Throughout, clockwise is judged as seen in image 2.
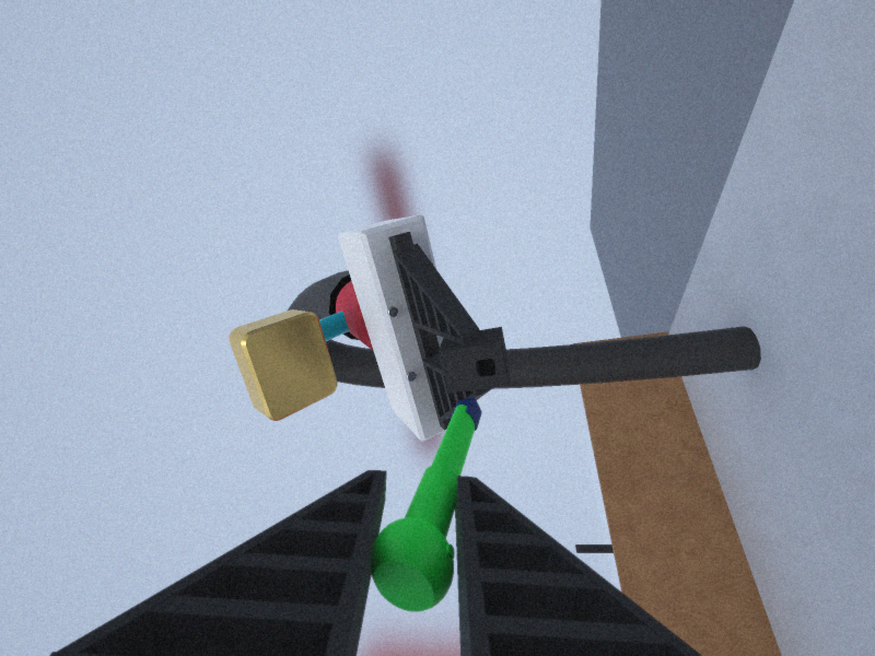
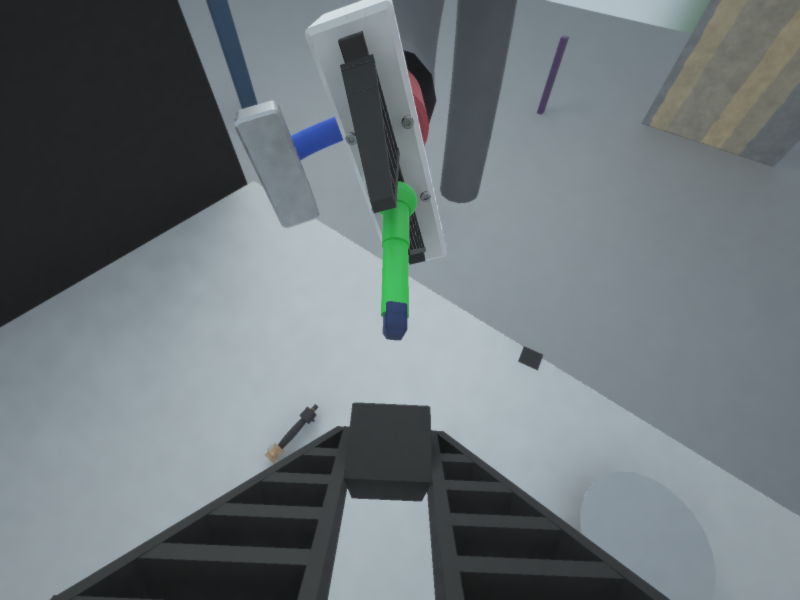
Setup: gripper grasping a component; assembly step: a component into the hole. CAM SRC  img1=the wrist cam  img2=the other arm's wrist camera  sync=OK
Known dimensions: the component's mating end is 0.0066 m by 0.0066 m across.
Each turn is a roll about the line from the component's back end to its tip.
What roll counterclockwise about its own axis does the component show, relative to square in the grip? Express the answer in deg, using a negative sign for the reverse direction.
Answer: -30
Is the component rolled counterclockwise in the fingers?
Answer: No
